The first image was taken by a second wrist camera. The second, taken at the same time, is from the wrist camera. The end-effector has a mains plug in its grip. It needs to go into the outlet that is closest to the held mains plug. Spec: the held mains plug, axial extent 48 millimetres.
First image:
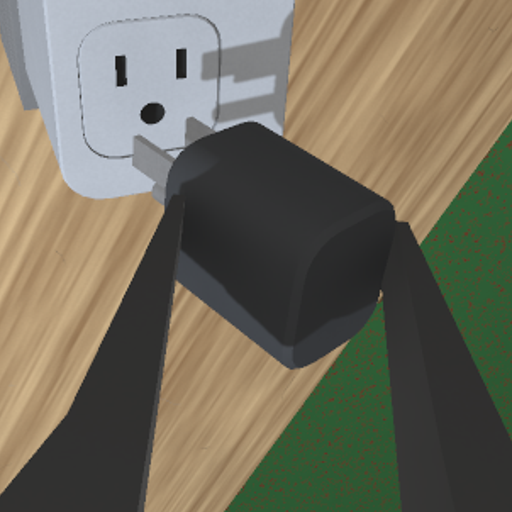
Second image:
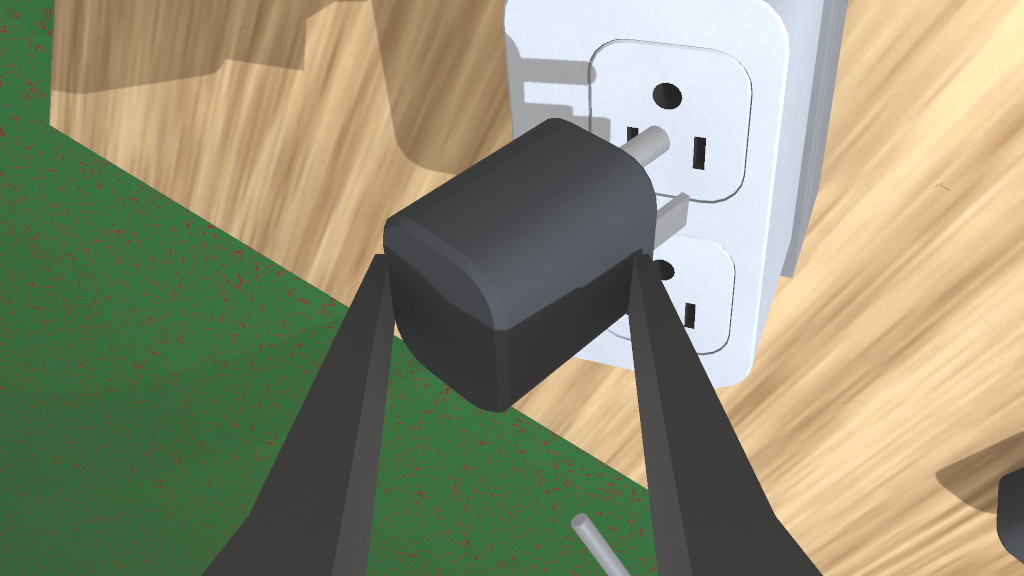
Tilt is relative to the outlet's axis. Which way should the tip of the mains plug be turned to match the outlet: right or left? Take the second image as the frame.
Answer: Left
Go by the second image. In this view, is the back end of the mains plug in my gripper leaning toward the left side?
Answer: Yes
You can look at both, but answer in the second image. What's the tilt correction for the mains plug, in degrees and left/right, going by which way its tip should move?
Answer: 21° left
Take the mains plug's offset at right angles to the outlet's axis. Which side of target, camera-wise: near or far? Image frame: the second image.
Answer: Near.
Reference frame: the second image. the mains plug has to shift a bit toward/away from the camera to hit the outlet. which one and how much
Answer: away, 6 mm
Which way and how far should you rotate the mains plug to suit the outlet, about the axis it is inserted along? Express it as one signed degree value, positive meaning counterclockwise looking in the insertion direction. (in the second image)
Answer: +4°
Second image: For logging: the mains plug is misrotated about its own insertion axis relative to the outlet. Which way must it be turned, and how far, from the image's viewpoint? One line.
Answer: counterclockwise 4 degrees
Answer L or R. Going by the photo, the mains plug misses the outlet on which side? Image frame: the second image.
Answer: R
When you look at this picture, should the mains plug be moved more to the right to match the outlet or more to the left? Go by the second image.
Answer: left
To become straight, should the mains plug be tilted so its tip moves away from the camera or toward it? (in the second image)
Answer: It should be tilted so its tip moves away from the camera.
